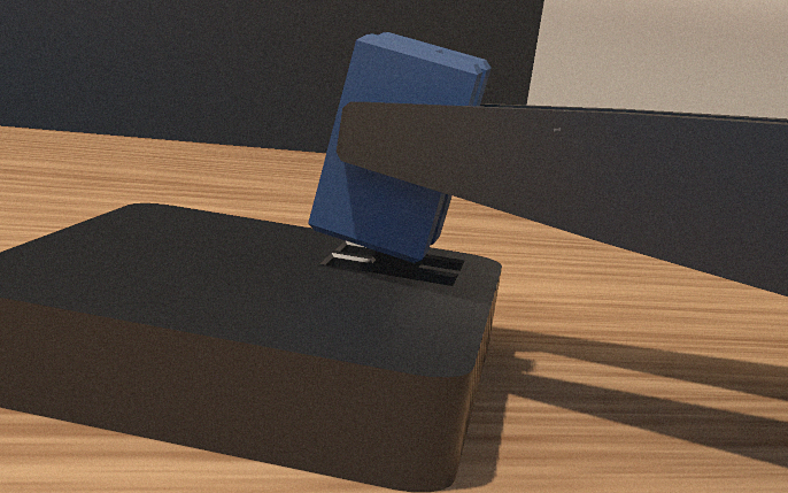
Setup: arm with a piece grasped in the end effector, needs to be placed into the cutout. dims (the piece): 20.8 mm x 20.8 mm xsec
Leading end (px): (374, 236)
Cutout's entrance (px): (395, 261)
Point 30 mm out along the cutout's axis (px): (418, 101)
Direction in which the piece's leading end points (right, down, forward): [-0.24, 0.92, 0.31]
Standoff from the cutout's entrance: 5.3 mm
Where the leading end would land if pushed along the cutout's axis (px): (370, 264)
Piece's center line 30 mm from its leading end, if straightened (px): (397, 69)
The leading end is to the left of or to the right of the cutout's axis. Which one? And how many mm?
Left, 4.4 mm
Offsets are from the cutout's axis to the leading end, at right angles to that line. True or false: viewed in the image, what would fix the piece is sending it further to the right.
True
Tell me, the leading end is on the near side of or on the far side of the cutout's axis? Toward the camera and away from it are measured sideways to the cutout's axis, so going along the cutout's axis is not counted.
Near side
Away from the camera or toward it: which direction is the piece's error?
Toward the camera.
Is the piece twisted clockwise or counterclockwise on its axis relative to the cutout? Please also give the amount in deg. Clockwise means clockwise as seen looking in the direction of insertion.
Clockwise, 2 degrees
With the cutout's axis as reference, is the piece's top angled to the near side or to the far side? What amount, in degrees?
Near side, 3 degrees
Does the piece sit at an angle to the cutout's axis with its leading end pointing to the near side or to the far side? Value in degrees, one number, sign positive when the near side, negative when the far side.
-3
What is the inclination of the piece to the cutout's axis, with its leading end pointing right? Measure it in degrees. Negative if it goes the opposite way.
-8
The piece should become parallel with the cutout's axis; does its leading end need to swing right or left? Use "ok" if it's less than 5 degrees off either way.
Right
